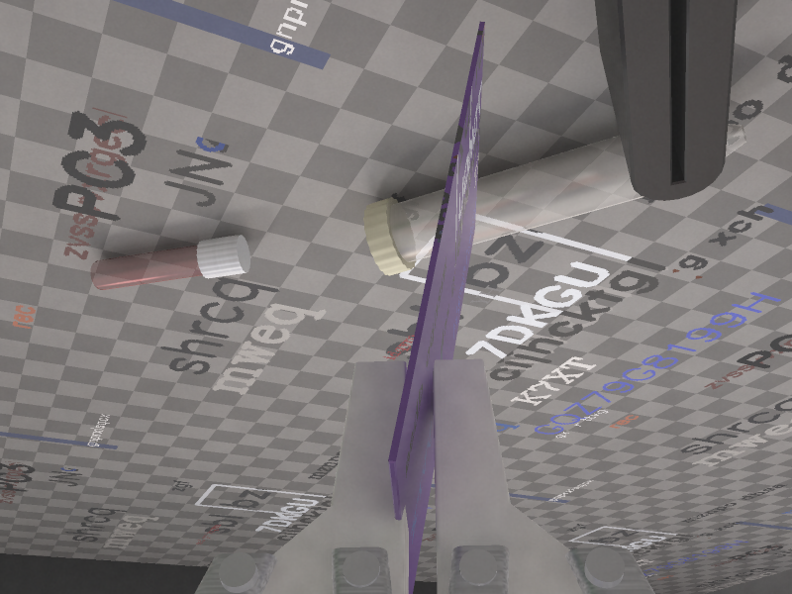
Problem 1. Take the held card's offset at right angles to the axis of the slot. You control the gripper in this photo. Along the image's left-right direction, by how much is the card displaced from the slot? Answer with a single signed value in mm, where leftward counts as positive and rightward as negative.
+40.1 mm
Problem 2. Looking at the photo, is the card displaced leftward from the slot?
Yes
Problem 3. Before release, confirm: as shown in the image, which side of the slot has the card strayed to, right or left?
Left
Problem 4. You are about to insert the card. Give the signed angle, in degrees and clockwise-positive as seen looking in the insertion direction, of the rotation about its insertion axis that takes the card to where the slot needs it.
-13°
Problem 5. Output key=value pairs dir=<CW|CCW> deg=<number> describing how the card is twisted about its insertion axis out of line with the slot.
dir=CW deg=13
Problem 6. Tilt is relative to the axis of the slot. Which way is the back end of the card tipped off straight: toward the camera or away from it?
The back end is tipped toward the camera.
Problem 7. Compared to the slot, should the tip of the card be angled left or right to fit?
Left.
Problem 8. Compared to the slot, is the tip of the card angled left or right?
Right.
